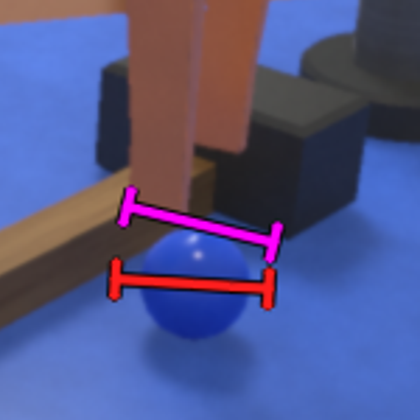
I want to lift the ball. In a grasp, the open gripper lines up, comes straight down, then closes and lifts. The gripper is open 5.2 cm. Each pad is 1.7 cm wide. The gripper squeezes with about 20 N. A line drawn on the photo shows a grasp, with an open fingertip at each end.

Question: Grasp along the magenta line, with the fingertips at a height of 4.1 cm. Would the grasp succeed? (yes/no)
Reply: no
